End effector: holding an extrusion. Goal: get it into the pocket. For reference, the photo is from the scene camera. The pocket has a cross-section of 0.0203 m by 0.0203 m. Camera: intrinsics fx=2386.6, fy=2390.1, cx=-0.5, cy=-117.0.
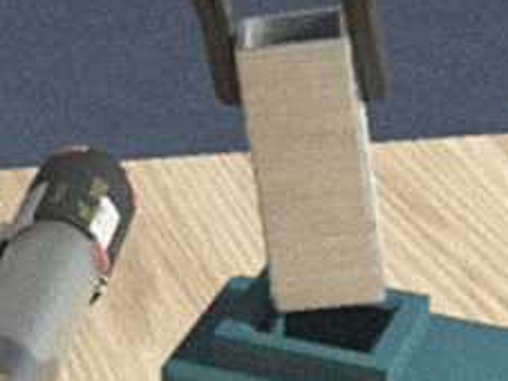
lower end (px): [330, 283]
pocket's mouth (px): [324, 314]
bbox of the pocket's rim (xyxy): [253, 280, 393, 349]
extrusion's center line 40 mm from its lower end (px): [299, 75]
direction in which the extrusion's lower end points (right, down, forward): [0.17, 0.96, 0.21]
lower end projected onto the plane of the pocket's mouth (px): [329, 307]

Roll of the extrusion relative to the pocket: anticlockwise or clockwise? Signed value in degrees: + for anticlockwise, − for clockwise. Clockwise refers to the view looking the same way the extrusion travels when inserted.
15

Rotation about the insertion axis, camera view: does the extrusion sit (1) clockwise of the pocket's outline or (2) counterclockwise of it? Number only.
2

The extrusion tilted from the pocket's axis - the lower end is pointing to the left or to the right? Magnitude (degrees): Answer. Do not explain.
right, 11°

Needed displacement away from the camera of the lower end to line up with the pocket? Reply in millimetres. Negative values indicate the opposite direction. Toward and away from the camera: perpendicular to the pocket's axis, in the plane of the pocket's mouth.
-3

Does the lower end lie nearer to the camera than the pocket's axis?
no

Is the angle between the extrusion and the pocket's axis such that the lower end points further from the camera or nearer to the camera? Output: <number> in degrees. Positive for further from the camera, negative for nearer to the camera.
-3

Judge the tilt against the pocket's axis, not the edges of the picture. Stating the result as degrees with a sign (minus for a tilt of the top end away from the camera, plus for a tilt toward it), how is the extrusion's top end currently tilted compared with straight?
-3°

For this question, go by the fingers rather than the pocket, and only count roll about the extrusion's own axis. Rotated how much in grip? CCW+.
+15°

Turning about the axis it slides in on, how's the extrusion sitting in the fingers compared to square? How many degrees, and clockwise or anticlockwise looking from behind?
15 degrees anticlockwise
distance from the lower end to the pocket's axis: 3 mm
